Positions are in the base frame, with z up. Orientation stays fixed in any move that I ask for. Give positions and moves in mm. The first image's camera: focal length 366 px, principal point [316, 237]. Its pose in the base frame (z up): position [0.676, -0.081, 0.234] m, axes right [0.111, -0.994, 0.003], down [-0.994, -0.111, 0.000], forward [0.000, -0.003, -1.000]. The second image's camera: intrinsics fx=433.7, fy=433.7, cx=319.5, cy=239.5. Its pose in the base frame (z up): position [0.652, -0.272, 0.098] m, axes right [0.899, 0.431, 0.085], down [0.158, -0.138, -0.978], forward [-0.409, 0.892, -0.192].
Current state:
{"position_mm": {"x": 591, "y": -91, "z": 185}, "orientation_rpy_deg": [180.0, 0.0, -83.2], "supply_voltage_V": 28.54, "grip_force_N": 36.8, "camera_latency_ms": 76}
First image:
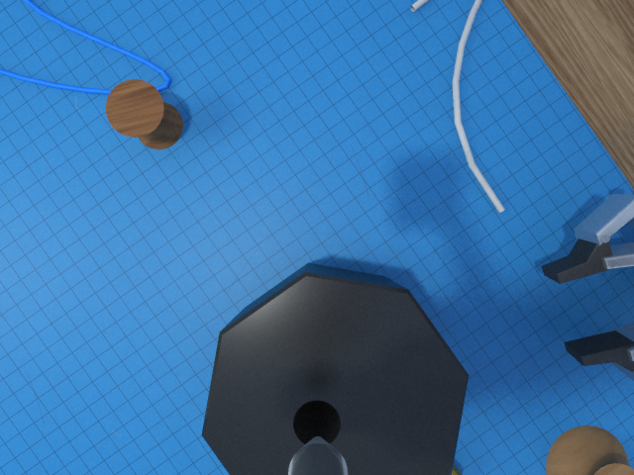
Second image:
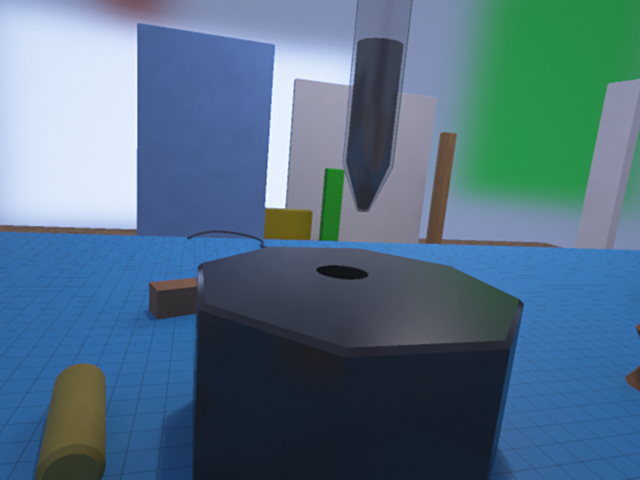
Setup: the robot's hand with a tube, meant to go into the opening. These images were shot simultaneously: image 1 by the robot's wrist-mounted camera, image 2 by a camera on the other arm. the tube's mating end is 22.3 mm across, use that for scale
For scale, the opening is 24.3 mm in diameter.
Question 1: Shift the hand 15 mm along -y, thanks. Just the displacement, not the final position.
{"x": 0, "y": -15, "z": 0}
